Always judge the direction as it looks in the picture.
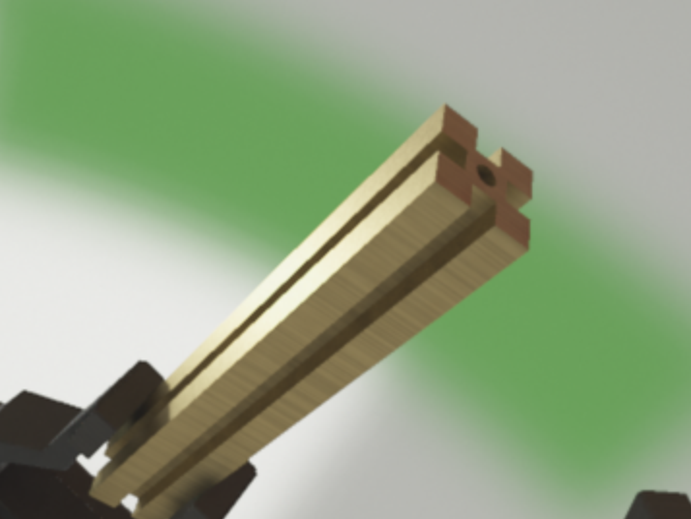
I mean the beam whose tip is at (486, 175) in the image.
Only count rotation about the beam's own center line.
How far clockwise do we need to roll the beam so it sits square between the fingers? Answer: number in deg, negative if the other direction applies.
19.7

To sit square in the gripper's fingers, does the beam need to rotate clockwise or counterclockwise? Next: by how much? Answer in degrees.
Clockwise, 19.7°

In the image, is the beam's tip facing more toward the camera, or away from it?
Toward
